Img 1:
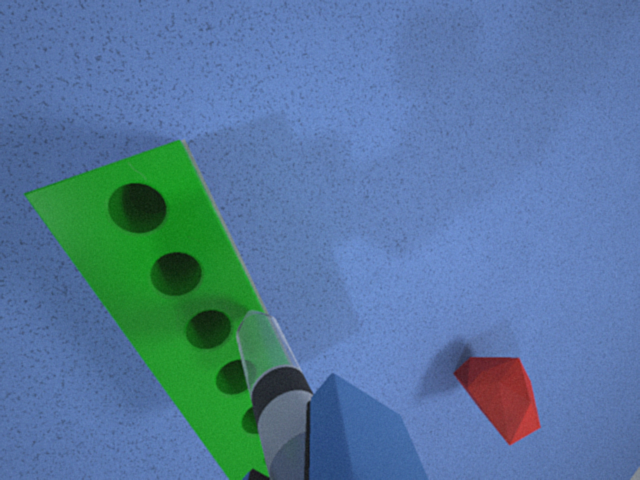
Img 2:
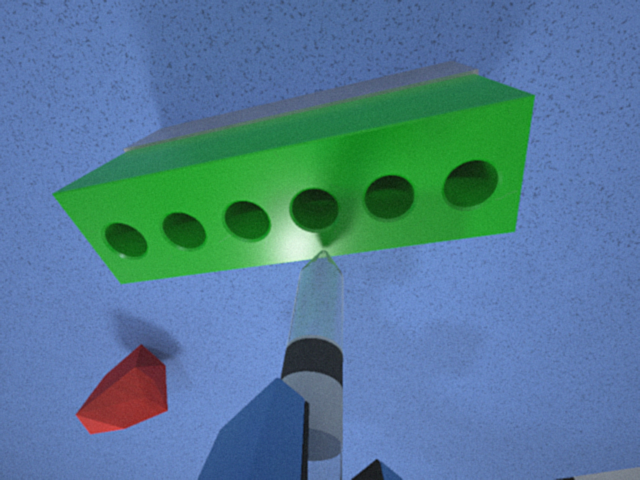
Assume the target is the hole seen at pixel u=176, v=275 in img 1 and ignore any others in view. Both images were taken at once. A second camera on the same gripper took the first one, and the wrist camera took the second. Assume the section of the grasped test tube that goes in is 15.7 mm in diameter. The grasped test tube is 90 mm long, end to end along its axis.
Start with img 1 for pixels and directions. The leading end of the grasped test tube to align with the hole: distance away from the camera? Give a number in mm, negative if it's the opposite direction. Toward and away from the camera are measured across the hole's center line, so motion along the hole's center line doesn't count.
-21.6
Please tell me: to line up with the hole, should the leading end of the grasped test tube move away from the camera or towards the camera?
Towards
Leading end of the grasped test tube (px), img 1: [251, 314]
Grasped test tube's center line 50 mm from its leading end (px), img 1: [284, 404]
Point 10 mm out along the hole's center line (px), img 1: [175, 285]
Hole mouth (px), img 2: [389, 199]
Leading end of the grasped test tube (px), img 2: [323, 254]
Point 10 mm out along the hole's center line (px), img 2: [393, 213]
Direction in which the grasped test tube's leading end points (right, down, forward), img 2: [0.07, -0.55, 0.83]
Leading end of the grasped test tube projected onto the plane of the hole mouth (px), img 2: [324, 249]
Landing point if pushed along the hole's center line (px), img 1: [250, 310]
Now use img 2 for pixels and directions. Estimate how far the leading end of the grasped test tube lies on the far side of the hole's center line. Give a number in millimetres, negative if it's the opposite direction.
20.7
